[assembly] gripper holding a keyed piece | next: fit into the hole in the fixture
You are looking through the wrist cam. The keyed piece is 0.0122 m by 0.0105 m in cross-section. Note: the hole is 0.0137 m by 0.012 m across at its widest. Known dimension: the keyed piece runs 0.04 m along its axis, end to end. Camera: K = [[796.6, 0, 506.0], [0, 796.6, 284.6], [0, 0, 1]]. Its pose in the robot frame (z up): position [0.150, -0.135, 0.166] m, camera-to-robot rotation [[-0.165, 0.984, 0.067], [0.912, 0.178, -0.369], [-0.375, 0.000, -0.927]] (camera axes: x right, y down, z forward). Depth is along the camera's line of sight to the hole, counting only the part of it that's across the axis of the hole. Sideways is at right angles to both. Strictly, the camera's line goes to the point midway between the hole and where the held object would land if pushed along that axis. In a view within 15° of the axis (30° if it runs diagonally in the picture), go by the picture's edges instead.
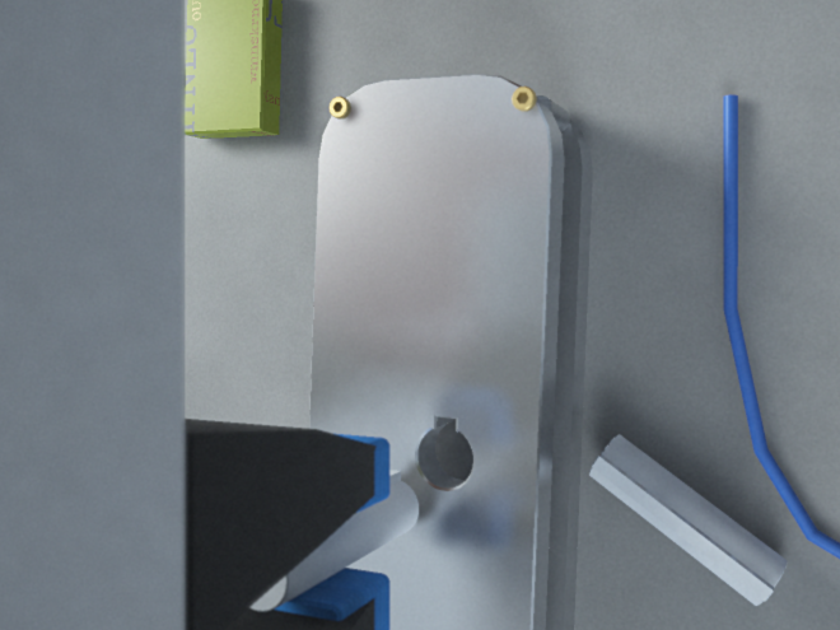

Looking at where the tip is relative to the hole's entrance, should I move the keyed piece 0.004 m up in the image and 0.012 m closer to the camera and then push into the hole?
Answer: No. Roll the keyed piece 2° clockwise, as seen from its rear end. Then make that move, and slide it straight in.
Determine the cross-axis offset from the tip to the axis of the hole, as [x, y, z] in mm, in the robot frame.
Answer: [-10.7, 6.9, 0.0]
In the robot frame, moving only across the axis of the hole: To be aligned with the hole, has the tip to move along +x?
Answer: No
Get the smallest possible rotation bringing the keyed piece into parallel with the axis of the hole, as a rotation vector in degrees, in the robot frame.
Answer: [0, 0, 0]
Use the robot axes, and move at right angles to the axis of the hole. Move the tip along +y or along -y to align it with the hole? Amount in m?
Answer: 0.007 m +y
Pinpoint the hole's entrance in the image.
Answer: (444, 457)
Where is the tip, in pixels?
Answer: (395, 506)
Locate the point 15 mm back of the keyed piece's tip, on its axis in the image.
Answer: (352, 528)
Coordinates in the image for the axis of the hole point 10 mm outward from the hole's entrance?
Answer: (419, 468)
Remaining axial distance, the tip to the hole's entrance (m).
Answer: 0.004 m
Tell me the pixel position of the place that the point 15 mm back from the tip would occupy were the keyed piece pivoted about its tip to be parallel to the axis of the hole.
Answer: (352, 528)
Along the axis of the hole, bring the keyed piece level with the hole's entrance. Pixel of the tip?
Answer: (404, 501)
